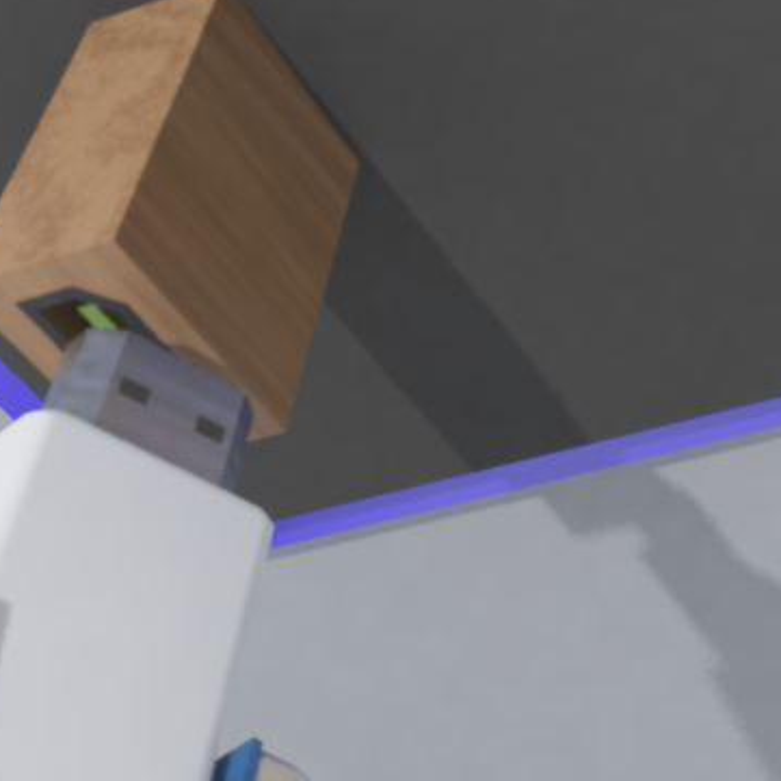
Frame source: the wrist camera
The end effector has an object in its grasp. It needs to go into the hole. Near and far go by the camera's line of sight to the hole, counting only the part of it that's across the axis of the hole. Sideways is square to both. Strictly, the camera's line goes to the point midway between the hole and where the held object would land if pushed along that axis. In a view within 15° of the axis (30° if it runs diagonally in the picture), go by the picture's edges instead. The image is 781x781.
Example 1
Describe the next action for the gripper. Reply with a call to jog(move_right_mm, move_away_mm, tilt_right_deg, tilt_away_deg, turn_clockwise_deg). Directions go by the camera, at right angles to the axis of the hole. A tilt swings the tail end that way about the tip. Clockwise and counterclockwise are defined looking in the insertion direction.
jog(-3.1, 3.6, -1, -3, 22)
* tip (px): (171, 372)
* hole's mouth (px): (127, 362)
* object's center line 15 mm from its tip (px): (107, 564)
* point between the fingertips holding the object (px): (70, 701)
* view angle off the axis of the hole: 54 deg
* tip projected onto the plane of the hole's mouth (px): (181, 345)
